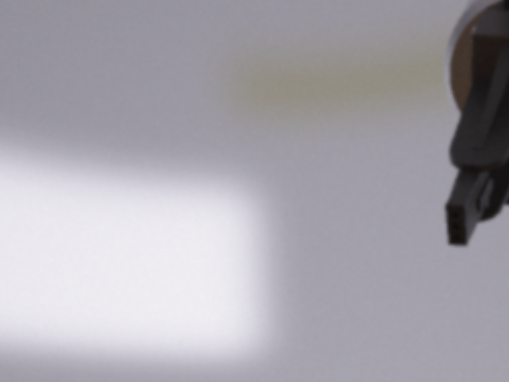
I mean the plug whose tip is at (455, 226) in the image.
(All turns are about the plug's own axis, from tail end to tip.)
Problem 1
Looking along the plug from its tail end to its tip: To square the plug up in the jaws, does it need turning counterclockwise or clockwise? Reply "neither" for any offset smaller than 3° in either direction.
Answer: counterclockwise
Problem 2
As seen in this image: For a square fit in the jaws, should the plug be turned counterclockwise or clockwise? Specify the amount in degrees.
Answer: 6° clockwise
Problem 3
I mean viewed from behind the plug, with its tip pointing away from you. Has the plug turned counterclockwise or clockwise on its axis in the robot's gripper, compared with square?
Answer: clockwise
